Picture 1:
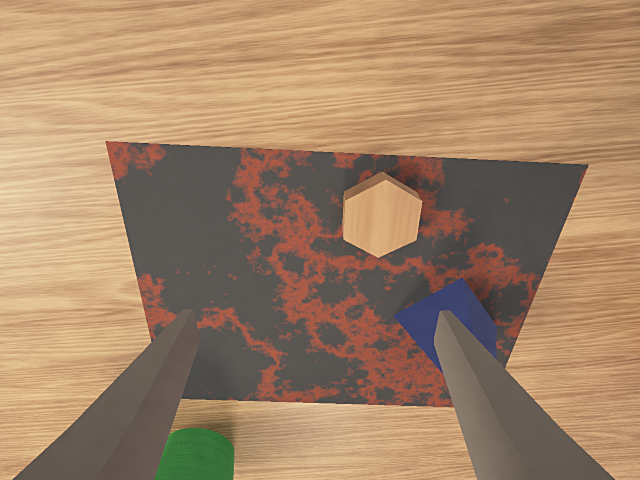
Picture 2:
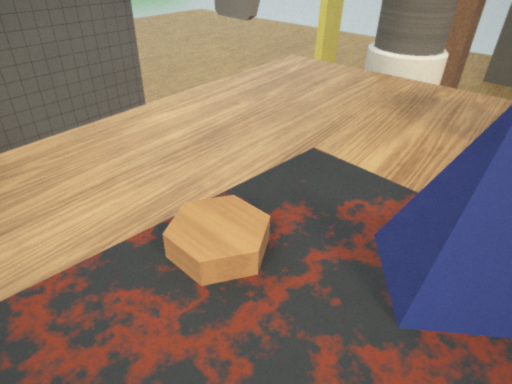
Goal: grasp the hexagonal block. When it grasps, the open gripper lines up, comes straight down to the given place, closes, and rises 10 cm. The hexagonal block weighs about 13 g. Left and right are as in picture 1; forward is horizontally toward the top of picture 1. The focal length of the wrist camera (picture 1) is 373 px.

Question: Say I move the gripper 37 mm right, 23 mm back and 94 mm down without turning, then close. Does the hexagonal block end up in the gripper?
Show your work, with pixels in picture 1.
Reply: Open fingertips: (306, 249) and (449, 250)
Their height above the table: 4 mm
Way in: clear.
The fingers overlap it by 9 mm from their tips.
They meet a corner or a slope.
That's too steep for friction to hold.
Answer: No.

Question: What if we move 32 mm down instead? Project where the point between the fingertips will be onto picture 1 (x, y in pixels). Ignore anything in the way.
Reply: (317, 275)
